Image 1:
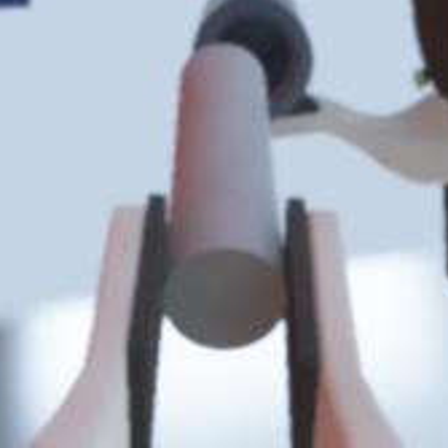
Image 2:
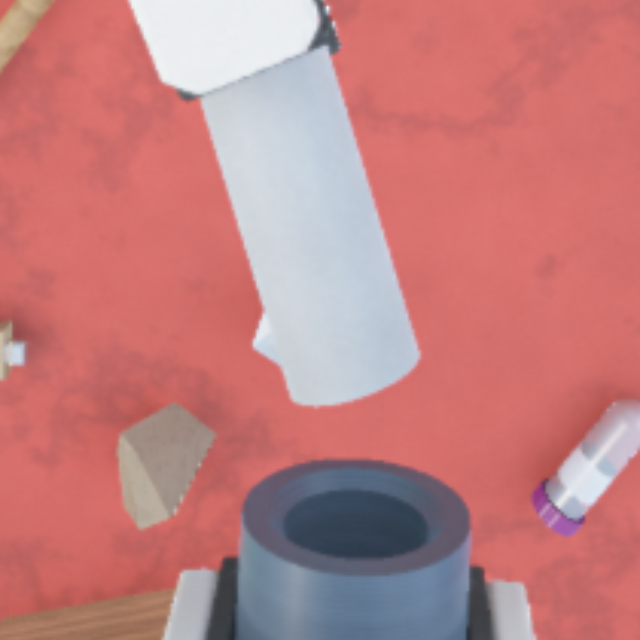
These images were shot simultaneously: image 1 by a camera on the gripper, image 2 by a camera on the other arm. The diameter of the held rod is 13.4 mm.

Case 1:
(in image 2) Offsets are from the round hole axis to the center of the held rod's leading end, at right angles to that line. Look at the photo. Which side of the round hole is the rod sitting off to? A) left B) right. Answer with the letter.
A
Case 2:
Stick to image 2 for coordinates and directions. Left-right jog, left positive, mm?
-1 mm
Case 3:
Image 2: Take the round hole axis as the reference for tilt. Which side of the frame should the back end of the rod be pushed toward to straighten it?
Right
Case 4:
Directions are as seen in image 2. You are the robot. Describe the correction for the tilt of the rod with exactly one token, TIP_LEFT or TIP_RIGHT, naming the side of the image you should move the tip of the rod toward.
TIP_LEFT
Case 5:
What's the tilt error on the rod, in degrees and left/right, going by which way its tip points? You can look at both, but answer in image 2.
19° right
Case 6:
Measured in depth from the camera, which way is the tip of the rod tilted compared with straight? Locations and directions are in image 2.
Away from the camera
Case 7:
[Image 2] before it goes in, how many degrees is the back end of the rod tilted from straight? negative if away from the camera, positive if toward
+2°
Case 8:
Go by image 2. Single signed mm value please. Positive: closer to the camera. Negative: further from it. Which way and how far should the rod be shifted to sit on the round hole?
5
